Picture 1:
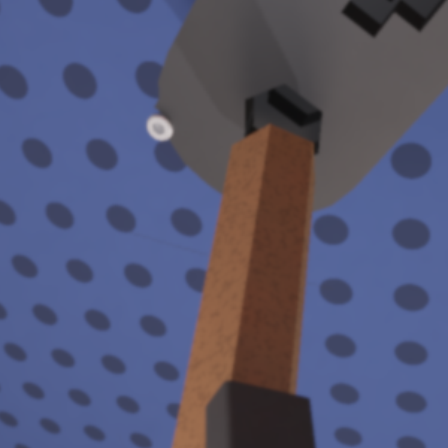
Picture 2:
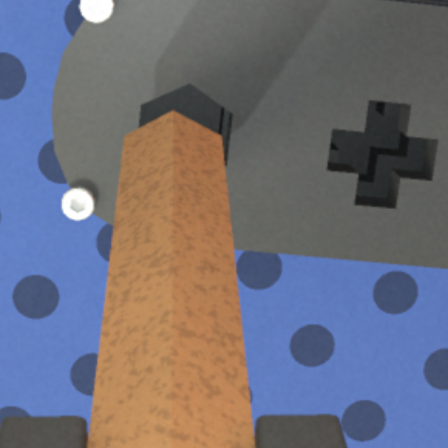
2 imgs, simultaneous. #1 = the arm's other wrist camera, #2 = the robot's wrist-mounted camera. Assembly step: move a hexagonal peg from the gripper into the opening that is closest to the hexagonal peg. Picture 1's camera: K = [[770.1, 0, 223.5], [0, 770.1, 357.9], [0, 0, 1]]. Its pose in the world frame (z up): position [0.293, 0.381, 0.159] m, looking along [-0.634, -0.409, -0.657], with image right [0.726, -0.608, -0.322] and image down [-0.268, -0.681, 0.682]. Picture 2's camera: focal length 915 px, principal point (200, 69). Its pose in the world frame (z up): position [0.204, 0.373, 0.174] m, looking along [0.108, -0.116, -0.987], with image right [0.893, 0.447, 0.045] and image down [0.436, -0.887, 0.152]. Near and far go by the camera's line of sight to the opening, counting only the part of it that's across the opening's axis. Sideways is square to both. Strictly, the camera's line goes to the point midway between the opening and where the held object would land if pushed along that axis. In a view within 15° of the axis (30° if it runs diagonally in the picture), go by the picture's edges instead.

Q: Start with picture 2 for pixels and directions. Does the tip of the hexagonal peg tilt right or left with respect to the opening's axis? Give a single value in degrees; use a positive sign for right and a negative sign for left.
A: 1
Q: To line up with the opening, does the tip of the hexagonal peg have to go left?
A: no
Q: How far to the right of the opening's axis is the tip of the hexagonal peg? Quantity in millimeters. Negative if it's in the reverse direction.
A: -1.9
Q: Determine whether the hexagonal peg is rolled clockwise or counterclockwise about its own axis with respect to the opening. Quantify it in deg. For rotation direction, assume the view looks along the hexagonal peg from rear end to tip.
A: 6° counterclockwise
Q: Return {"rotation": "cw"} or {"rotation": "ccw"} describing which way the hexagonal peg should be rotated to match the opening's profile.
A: {"rotation": "cw"}
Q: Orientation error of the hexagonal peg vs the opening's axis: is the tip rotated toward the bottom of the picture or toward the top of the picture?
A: up
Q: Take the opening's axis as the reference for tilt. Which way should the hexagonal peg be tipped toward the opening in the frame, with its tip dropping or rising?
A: dropping
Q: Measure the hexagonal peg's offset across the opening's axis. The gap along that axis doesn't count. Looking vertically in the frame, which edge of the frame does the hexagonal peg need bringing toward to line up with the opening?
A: The top edge
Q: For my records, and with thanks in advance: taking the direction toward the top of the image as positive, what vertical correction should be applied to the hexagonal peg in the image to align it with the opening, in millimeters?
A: +1.7 mm
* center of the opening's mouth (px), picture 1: (282, 126)
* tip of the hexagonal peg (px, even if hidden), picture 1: (274, 159)
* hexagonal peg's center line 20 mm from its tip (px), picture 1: (263, 235)
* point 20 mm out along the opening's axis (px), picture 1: (249, 184)
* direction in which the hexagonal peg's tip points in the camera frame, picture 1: [0.13, -0.78, 0.61]
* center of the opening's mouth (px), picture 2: (184, 135)
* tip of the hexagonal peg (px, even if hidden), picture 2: (172, 157)
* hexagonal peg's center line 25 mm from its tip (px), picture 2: (172, 249)
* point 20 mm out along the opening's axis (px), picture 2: (188, 168)
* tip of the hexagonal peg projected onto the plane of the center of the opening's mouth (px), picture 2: (172, 146)
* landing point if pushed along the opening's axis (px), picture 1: (285, 139)
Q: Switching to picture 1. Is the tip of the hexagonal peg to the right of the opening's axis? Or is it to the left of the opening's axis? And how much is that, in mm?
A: 1.7 mm right
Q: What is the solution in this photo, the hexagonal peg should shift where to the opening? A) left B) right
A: A
